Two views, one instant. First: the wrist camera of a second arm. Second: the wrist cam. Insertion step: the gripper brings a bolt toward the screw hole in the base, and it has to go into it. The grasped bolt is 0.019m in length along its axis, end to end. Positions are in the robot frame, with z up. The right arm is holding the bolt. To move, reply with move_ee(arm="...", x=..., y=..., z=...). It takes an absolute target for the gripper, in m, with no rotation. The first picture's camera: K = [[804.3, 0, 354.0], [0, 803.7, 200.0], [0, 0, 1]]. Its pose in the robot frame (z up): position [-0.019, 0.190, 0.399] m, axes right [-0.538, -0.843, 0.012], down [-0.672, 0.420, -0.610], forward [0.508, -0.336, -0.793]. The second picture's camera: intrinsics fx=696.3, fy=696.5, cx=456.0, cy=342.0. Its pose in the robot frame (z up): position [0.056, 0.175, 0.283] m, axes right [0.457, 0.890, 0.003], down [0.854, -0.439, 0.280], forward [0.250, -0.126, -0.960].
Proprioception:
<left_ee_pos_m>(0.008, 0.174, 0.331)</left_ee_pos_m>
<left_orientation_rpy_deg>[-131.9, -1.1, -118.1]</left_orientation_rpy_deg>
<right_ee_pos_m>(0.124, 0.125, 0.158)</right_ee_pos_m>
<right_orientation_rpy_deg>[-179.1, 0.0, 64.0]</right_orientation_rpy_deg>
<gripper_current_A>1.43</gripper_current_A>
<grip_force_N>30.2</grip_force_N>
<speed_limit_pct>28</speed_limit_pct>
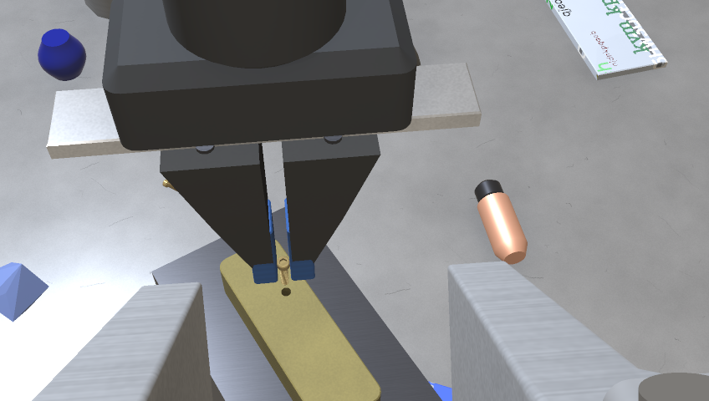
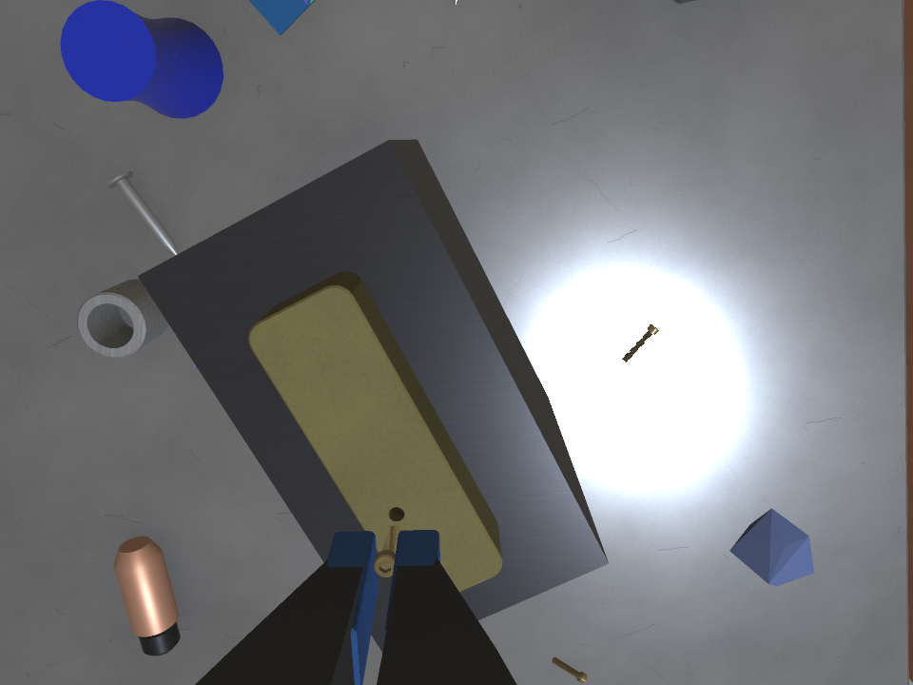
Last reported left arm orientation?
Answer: [-131.9, -1.1, -118.1]
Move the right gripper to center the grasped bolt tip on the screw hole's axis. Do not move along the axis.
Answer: move_ee(arm="right", x=0.123, y=0.125, z=0.158)
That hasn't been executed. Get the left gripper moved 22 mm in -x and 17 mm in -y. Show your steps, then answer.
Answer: Now at (0.008, 0.174, 0.331)
Move by (-0.022, -0.017, 0.000)
x: 0.008 - 0.022 = -0.014
y: 0.174 - 0.017 = 0.157
z: 0.331 + 0.000 = 0.331
Answer: move_ee(arm="left", x=-0.014, y=0.157, z=0.331)
